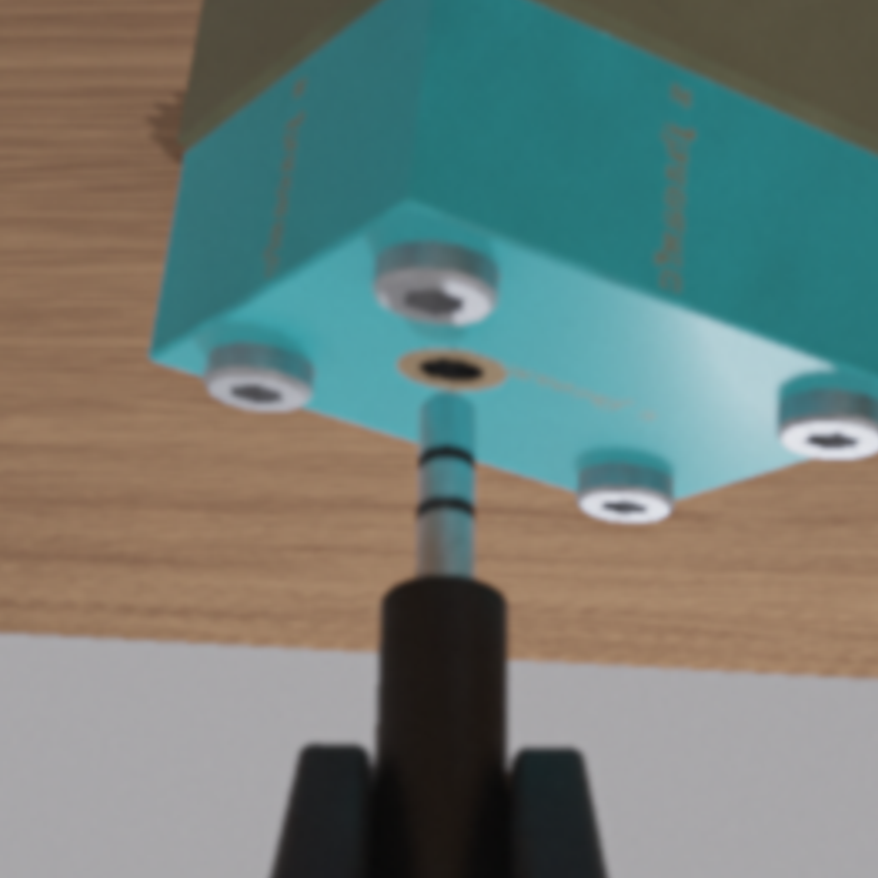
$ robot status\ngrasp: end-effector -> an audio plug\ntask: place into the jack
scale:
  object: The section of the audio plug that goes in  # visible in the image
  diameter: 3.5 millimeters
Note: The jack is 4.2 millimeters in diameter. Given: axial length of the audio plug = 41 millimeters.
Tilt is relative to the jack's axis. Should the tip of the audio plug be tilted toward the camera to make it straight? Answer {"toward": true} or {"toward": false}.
{"toward": true}
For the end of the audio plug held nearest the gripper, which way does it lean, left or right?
right
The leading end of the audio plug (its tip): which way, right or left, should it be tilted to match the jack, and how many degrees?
Right, 4.3°
